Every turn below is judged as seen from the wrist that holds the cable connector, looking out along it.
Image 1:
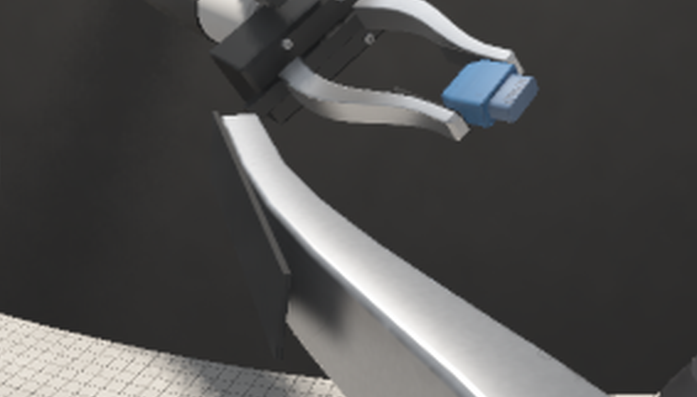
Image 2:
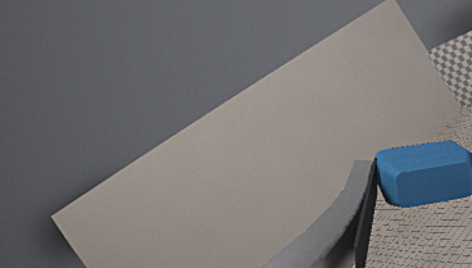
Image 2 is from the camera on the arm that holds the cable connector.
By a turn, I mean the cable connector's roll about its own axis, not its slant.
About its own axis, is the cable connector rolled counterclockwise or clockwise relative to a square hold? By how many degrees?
6 deg counterclockwise
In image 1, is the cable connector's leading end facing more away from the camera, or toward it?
Toward
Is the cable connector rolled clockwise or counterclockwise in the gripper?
Counterclockwise
